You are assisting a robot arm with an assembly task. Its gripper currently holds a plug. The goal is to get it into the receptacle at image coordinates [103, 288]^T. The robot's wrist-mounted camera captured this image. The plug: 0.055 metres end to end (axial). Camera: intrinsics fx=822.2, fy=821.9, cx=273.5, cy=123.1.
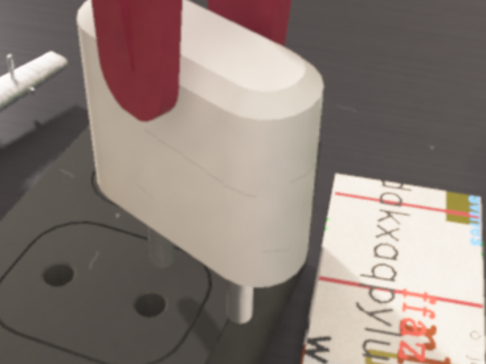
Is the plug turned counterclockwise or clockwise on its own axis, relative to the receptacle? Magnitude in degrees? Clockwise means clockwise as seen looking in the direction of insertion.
Clockwise, 20°

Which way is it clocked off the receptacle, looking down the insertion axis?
Clockwise

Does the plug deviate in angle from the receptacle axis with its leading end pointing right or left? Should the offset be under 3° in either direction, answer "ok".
ok

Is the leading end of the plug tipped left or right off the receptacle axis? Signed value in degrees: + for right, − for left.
1

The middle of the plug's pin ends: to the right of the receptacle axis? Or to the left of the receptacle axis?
Right

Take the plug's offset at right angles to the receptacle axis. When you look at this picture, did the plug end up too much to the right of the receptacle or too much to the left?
right

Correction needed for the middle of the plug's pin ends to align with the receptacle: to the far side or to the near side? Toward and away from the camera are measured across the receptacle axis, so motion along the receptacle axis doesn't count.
Far side

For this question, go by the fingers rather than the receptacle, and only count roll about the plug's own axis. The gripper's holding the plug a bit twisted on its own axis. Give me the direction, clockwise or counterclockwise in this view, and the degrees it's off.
Counterclockwise, 6°

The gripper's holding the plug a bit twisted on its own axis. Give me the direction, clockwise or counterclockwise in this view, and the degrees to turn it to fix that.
Clockwise, 6°

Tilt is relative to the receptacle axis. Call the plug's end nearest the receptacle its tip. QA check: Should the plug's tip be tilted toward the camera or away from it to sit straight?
The tip should be tilted 2° toward the camera.
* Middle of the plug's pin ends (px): (200, 287)
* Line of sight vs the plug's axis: 40°
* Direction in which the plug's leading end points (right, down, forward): [-0.04, 0.78, 0.63]
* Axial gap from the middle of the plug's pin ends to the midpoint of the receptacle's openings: 3.7 mm
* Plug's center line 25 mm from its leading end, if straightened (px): (200, 182)
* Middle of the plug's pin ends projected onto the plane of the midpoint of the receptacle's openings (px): (199, 300)
